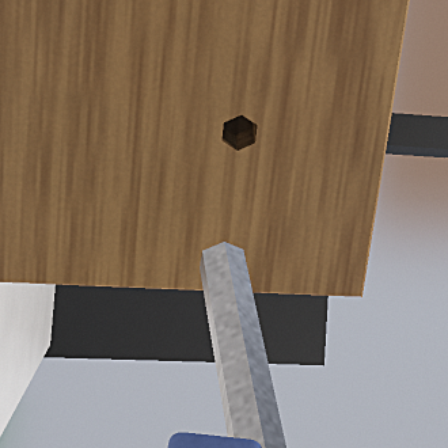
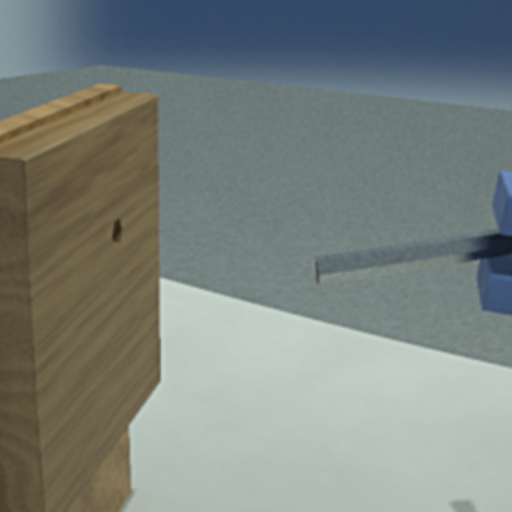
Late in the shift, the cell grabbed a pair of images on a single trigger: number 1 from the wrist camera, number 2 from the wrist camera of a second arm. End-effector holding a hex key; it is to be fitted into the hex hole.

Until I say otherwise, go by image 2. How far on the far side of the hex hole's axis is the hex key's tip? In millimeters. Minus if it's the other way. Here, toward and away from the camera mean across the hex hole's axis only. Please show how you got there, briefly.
Image 2: tip at (315, 271), hex hole at (117, 232)
Image 1: tip at (221, 256), hex hole at (239, 132)
Let g be the gap along the axis, d the offset away from image 2's camera, and s the offset downward in image 2
s ≈ 4.9 mm
In image 2 it looks 43.1 mm out along the axis: 0.94 g + 0.33 d = 43.1
In image 1 it looks 15.7 mm out along the axis: 0.37 g + 0.78 d - 0.51 s = 15.7
Solving: g = 45.2 mm, d = 1.9 mm
=> +1.9

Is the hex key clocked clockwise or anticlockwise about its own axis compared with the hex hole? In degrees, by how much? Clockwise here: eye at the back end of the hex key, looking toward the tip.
0 deg

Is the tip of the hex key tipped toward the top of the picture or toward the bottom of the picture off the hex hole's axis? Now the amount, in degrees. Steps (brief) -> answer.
Tip at (315, 271)
30 mm back along its center line: (448, 250)
If it were straight, that would be at (453, 280)
The difference has a component of 29.1 px toward the top of the picture
At about 4.61 px/mm, that's 29.1 / 4.61 = 6.3 mm
Its back end leans asin(6.3 / 30) = 12° that way, so its tip points toward the bottom of the picture
=> 12 deg down

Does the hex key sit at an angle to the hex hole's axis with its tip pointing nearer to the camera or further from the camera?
nearer
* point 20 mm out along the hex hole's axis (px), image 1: (247, 179)
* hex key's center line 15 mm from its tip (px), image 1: (238, 347)
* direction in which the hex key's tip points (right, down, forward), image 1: [-0.21, -0.58, 0.78]
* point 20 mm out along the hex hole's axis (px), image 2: (202, 239)
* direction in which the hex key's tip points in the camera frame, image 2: [-0.99, 0.13, -0.03]
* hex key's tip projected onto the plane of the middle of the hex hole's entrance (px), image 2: (117, 254)
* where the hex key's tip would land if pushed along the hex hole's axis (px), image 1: (209, 131)

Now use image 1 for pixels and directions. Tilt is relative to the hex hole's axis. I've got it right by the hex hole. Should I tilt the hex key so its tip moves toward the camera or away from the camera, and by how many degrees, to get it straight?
Tip away from the camera, 18°

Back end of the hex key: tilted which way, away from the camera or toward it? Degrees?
Away from the camera, 18°
